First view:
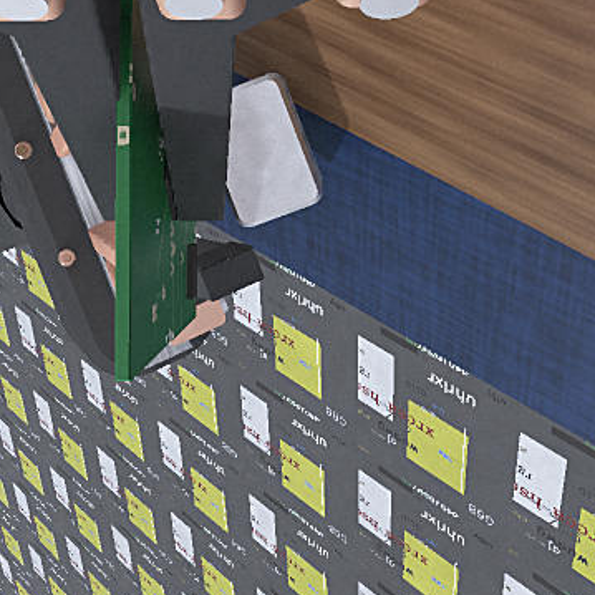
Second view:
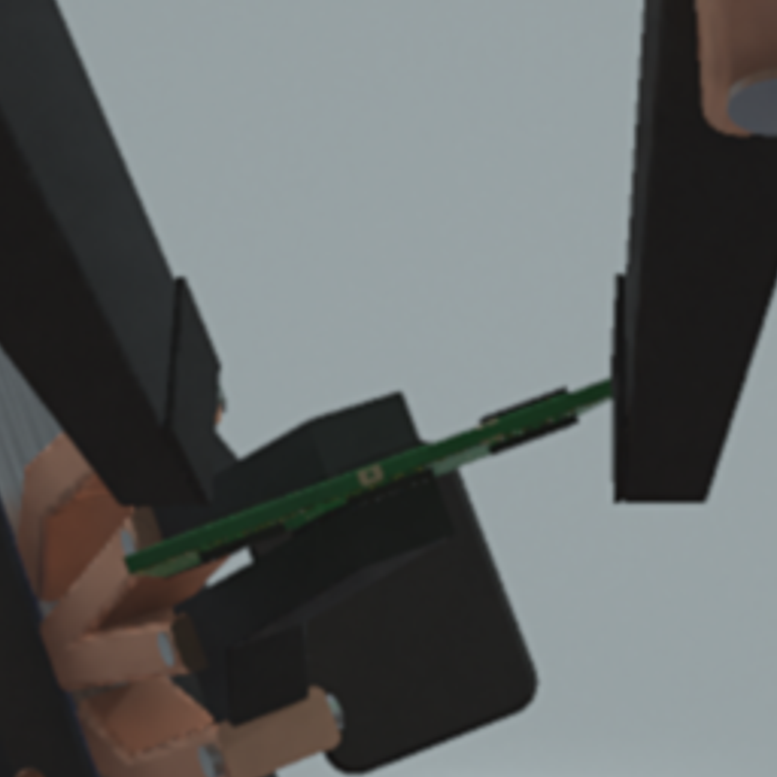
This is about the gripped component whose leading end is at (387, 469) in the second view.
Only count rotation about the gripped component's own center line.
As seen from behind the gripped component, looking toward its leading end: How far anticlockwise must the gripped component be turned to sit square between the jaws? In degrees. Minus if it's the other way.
0
